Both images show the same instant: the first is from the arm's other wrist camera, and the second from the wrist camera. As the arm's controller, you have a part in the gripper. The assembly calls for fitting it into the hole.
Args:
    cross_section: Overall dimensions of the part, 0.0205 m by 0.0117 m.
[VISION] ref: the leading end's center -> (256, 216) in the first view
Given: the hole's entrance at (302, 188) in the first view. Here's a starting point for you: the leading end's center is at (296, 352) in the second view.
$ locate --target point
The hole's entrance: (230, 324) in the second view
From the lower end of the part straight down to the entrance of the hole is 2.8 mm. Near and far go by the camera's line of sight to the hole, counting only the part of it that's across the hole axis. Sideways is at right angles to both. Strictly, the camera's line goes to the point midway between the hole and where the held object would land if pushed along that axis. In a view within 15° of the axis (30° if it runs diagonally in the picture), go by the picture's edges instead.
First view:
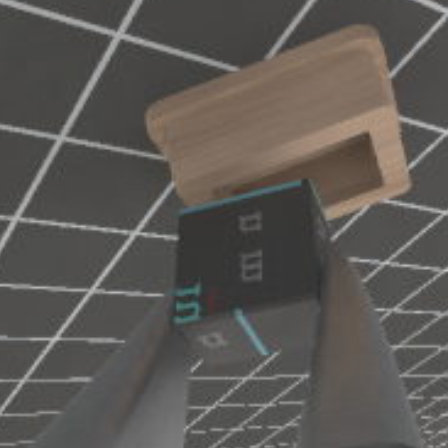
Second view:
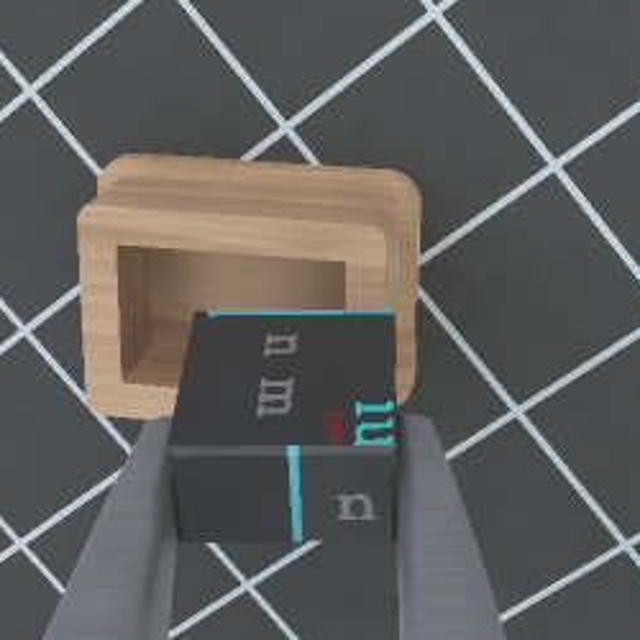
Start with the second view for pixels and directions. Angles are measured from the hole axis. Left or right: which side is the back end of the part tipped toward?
Right
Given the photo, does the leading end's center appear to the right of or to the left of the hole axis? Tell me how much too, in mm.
8 mm right
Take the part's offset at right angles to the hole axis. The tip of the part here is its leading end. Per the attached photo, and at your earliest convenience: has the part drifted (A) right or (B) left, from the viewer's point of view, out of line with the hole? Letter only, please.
A
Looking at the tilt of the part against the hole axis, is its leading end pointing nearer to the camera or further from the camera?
Nearer
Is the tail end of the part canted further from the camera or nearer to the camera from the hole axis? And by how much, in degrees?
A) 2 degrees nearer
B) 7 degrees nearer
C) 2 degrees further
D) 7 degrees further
D
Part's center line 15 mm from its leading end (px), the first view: (258, 295)
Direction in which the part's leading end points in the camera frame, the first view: [-0.08, -0.81, 0.59]
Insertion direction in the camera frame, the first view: [-0.28, -0.87, 0.41]
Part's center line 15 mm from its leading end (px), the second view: (288, 449)
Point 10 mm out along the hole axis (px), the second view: (204, 363)
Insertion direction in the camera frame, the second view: [0.15, -0.29, 0.95]
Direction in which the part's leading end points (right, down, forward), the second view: [-0.01, -0.50, 0.87]
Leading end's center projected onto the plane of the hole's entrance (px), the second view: (302, 341)
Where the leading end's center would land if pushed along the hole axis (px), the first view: (252, 201)
